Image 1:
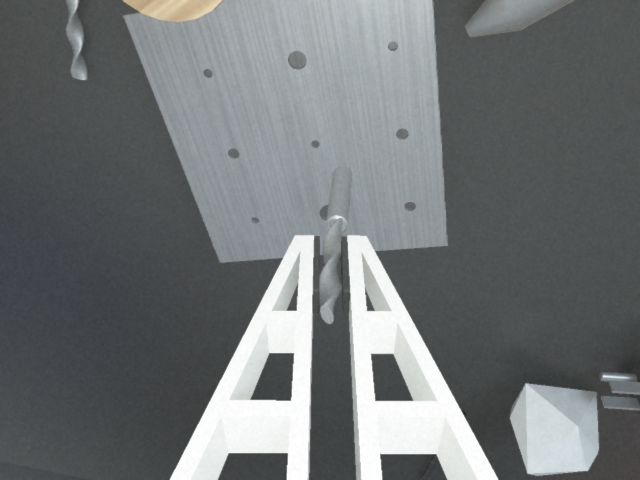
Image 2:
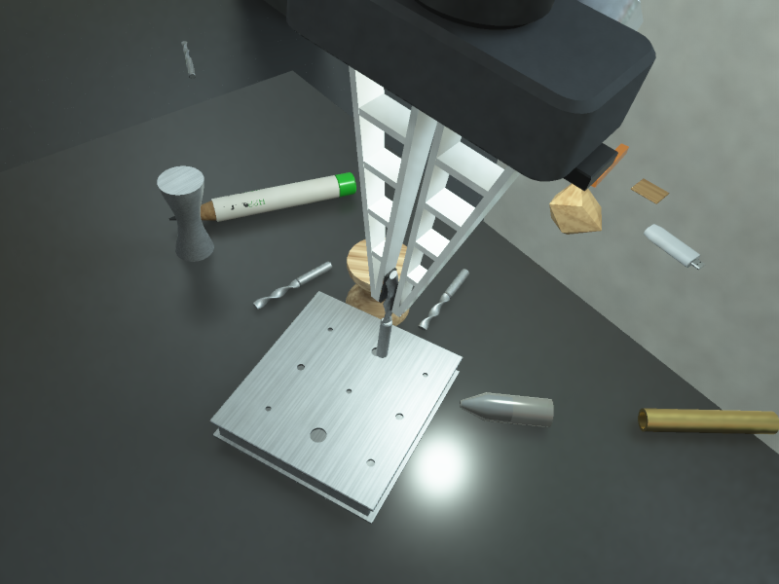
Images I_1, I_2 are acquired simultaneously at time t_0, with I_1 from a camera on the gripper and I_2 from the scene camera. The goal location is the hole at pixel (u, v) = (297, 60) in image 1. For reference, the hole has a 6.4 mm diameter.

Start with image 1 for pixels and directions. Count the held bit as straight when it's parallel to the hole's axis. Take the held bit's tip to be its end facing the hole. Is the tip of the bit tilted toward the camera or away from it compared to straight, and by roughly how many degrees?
Away from the camera, 2°

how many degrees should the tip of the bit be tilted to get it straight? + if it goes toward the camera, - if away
+2°

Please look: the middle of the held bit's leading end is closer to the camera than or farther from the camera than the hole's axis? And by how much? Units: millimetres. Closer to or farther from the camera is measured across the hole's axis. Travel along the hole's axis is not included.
Farther, 16.7 mm

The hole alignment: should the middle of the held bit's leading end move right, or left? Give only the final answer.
Left
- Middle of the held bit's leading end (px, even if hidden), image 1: [342, 173]
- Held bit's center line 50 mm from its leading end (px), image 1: [330, 281]
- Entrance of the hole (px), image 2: [376, 351]
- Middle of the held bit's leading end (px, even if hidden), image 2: [381, 354]
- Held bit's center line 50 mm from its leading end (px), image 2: [391, 290]
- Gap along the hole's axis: 36.2 mm
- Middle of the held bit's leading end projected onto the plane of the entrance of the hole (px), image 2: [378, 392]
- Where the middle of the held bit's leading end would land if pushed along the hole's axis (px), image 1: [350, 120]

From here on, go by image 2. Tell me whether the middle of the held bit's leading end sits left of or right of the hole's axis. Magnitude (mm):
Right, 3.0 mm

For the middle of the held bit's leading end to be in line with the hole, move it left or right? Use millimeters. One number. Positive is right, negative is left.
-3.0

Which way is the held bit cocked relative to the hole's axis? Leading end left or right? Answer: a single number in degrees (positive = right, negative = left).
-2
